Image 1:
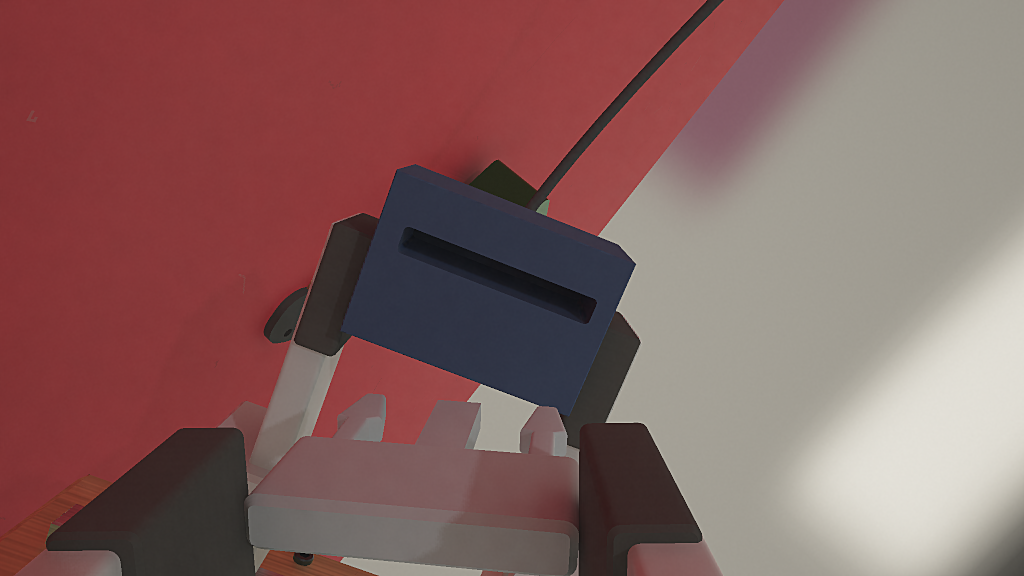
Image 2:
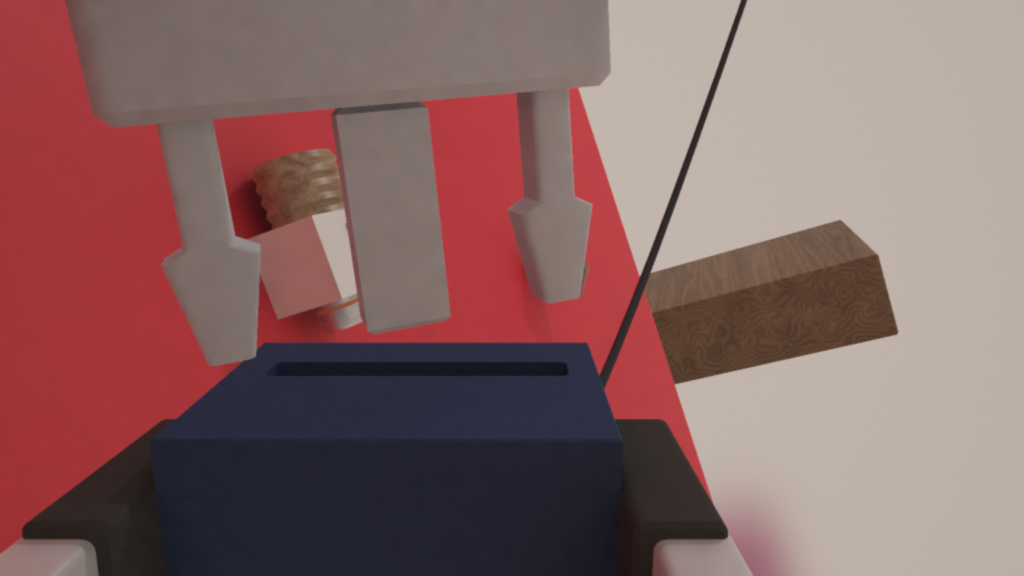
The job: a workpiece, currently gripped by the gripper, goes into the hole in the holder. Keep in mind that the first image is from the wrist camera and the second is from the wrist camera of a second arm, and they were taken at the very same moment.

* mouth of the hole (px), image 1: [497, 276]
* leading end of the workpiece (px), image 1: [459, 412]
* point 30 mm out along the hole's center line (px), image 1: [491, 320]
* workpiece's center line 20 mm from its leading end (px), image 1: [434, 472]
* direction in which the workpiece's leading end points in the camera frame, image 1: [0.10, -0.24, 0.97]
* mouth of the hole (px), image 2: [419, 368]
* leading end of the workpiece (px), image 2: [405, 322]
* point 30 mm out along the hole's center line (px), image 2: [411, 116]
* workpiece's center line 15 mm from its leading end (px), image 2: [383, 150]
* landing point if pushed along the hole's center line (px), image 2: [410, 447]
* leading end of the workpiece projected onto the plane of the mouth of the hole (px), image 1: [465, 387]
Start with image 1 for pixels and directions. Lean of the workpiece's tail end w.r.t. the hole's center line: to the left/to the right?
left
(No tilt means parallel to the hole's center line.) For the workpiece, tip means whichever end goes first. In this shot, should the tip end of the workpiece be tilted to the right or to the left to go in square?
It should be tilted to the left.
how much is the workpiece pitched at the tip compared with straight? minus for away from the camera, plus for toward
+2°
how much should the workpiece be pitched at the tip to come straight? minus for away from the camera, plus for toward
-2°
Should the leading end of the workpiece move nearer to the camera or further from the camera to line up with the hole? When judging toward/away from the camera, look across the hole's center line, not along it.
nearer
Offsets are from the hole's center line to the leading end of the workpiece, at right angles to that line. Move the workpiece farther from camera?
No
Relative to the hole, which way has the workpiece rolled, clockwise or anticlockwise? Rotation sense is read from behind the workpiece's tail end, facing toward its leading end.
anticlockwise
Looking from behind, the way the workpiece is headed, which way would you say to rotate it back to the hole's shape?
Clockwise.
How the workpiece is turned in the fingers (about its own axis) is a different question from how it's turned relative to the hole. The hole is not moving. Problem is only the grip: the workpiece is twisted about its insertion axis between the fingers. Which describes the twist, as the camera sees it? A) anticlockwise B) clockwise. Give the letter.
B
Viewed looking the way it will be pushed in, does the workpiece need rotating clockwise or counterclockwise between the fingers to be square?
counterclockwise
